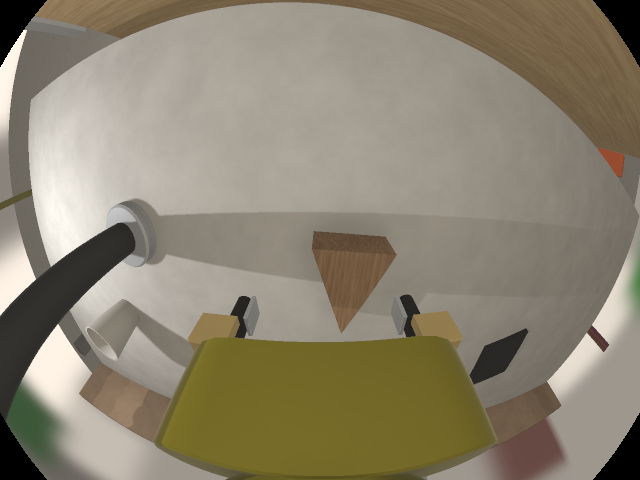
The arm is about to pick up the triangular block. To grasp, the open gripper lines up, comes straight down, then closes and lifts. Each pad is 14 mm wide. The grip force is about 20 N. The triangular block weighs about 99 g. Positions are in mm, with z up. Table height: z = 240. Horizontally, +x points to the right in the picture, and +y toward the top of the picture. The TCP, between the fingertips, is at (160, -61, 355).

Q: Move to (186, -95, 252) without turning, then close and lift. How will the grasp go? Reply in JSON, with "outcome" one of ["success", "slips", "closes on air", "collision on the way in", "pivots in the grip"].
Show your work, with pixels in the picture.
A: Open fingertips: (310, 267) and (385, 266)
Their height above the table: 12 mm
Way in: clear.
The fingers overlap it by 30 mm from their tips.
Width at the pads: 56 mm
Once gripped, the pads press on it about 20° from head-on.
Weight: about 99 g
Center of mass: (348, 272), 1 mm horizontally from the middle of where it's gripped
The pads can hold that.
Answer: {"outcome": "success"}

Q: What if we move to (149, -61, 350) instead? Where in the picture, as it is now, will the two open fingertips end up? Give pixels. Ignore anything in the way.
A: (244, 298) and (373, 298)

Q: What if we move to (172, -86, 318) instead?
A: (288, 300) and (389, 298)
